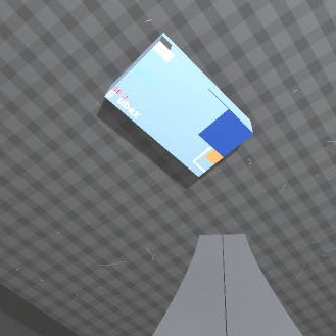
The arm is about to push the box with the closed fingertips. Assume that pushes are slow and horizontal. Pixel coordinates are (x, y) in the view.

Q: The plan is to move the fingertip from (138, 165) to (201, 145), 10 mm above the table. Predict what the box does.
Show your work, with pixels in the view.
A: In the view, it goes mostly right.
The center of mass is at (182, 109).
The push's line passes below the center of mass.
Pushing right, below the center of mass, turns it counterclockwise.
Answer: It slides, and turns counterclockwise by about 25° (seen from above).
